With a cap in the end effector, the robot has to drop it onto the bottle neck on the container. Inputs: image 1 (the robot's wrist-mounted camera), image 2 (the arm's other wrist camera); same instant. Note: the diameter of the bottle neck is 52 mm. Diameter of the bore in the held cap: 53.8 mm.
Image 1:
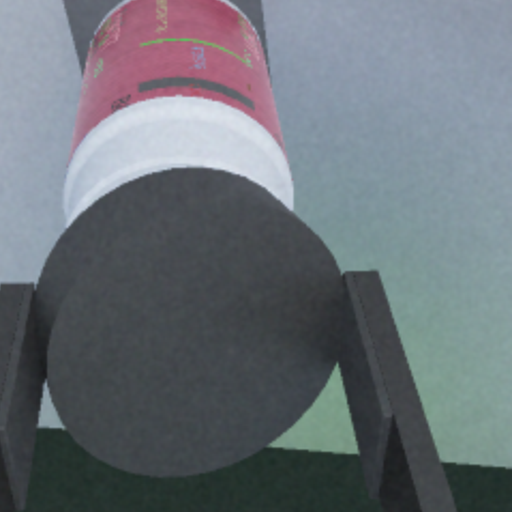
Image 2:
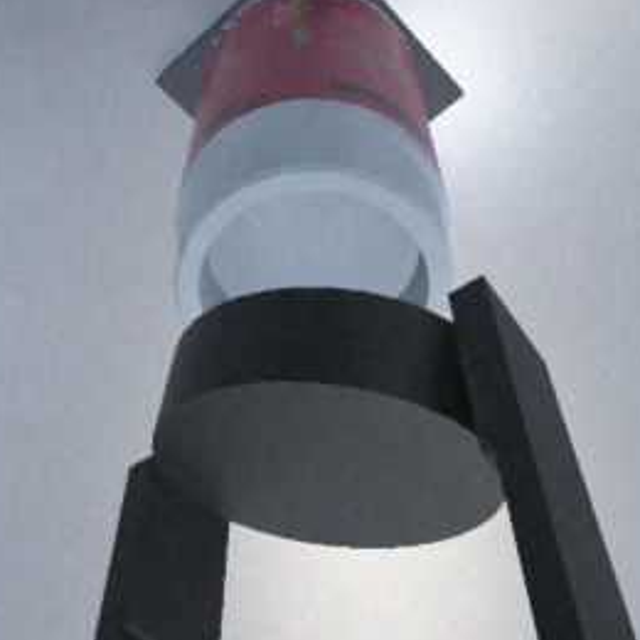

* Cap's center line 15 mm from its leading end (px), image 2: [328, 467]
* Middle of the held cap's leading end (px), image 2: [339, 387]

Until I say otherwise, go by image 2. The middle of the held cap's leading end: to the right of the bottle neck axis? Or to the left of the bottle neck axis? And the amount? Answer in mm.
Right, 4 mm

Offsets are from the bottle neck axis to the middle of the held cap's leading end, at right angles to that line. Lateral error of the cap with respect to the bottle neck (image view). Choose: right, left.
Right
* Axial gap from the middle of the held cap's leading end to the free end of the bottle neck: 21 mm

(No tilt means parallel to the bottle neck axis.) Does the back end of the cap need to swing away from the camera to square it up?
No

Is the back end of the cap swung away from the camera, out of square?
Yes
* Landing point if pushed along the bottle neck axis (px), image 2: [335, 313]

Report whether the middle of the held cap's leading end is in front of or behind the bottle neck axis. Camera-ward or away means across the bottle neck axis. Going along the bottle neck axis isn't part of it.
Behind

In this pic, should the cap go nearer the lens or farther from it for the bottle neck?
Nearer
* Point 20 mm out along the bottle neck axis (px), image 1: [181, 321]
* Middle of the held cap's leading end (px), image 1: [177, 302]
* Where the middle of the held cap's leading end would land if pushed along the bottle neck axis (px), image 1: [176, 236]
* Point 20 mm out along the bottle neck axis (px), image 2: [315, 360]
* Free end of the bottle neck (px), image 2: [314, 292]
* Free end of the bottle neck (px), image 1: [179, 259]

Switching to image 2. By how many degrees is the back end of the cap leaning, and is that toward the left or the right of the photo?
9°, toward the left.

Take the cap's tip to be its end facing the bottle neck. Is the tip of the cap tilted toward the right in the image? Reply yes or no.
yes
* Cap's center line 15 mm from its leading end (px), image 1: [201, 342]
